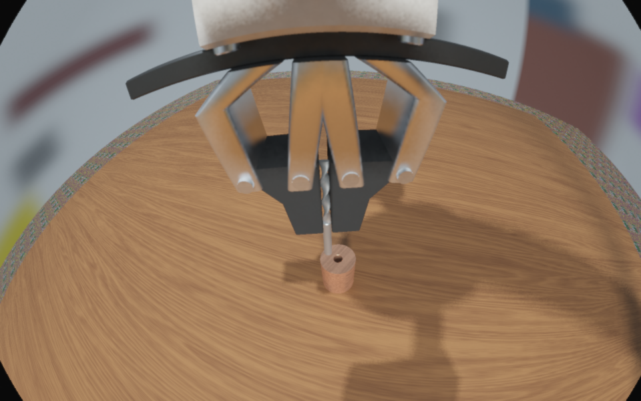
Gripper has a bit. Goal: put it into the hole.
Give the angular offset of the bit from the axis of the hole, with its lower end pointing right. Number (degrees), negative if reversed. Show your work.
Lower end at (328, 252)
50 mm back along its center line: (323, 165)
If it were straight, that would be at (321, 161)
The difference has a component of 2.5 px right
At about 3.19 px/mm, that's 2.5 / 3.19 = 0.8 mm
Its rear end leans asin(0.8 / 50) = 1° that way, so its lower end points left
Answer: -1
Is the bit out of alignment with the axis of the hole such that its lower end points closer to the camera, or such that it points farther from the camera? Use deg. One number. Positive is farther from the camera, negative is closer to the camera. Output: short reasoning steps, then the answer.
If it were straight, the bit would be seen about 34° from end-on
It's seen about 32° from end-on
Its rear end leans 34 - 32 = 2° closer to the camera, so its lower end points farther from the camera
Answer: 2
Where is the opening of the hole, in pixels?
(338, 258)
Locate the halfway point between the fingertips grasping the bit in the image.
(326, 213)
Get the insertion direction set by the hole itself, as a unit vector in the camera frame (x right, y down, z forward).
[0.05, 0.73, 0.68]
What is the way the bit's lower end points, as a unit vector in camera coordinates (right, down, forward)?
[0.04, 0.70, 0.71]
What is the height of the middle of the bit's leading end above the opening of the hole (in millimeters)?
6.3 mm
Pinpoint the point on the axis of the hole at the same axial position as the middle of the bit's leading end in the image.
(337, 251)
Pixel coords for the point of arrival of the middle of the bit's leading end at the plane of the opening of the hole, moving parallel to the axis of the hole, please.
(328, 259)
